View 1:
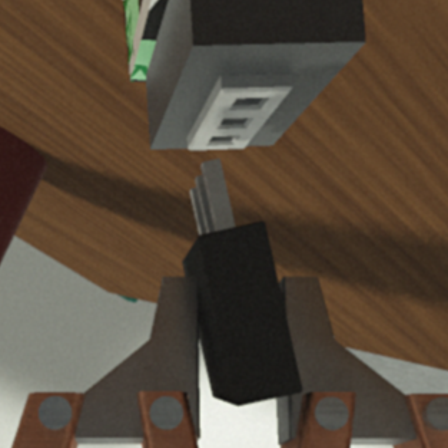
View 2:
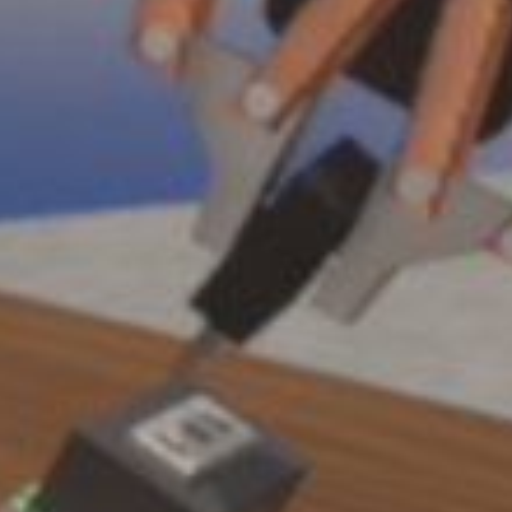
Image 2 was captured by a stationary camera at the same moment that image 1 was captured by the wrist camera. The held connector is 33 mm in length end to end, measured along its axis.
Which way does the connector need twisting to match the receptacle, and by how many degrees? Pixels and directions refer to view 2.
Clockwise, 5°
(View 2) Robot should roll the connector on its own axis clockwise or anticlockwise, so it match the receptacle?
clockwise
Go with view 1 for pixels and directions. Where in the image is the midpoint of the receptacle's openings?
[235, 123]
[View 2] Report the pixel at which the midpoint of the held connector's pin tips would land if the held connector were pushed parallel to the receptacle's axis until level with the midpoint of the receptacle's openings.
[164, 408]
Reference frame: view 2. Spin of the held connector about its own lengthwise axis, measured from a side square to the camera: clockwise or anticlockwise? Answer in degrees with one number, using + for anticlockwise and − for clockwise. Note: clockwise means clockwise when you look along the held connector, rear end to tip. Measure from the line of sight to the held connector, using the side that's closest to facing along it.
-4
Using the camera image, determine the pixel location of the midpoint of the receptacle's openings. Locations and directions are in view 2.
[196, 431]
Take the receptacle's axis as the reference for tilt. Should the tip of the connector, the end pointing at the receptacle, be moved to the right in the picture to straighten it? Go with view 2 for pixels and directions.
Yes
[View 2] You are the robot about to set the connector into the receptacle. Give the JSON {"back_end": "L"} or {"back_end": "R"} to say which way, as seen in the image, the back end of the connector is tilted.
{"back_end": "R"}
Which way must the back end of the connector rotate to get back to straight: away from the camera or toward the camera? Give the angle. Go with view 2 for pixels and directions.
Away from the camera, 3°
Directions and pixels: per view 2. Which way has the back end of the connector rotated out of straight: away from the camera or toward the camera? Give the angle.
Toward the camera, 3°
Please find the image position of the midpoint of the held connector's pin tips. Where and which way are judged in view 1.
[203, 176]
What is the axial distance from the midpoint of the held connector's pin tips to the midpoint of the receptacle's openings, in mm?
7.7
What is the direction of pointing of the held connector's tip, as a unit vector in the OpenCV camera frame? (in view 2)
[-0.62, 0.75, 0.24]
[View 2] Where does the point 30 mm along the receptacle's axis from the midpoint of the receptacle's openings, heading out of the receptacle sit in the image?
[310, 239]
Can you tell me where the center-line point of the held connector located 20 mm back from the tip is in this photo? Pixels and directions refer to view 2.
[287, 247]
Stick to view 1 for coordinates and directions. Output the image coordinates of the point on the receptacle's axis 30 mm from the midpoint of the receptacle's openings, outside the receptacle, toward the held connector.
[248, 326]
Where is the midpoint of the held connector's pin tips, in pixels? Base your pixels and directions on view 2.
[193, 359]
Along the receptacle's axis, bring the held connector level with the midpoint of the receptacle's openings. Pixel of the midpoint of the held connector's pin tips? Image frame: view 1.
[200, 124]
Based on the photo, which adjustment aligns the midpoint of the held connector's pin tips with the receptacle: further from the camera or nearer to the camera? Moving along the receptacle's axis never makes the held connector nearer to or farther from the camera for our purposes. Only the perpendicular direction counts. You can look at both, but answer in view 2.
nearer
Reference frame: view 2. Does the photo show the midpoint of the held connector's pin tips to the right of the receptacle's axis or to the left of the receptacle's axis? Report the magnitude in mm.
5.1 mm left
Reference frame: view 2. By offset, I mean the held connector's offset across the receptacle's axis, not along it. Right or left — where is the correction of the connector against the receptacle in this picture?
Right
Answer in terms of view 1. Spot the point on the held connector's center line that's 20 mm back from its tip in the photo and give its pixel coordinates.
[233, 310]
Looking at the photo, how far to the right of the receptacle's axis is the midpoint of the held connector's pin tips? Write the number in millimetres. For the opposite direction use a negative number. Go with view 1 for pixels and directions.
-5.1
